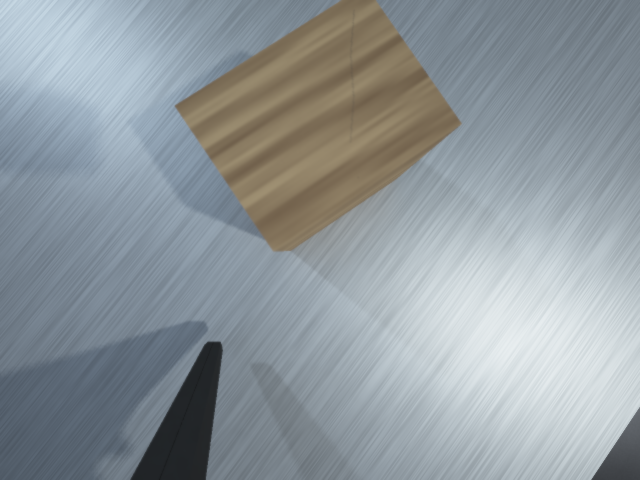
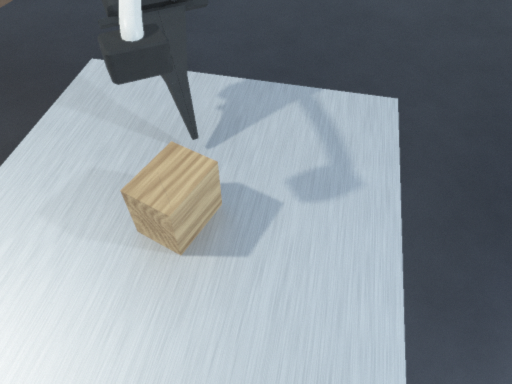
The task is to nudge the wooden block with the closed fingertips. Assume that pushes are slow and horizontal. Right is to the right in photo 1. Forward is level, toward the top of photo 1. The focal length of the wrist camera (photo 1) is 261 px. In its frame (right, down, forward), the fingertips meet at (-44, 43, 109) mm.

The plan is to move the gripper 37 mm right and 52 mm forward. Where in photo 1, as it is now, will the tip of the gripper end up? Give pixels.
(303, 219)

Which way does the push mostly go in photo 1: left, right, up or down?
up

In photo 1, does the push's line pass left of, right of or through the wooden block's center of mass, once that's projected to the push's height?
Right of it

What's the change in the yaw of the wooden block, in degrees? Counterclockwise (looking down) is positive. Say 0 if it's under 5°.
9
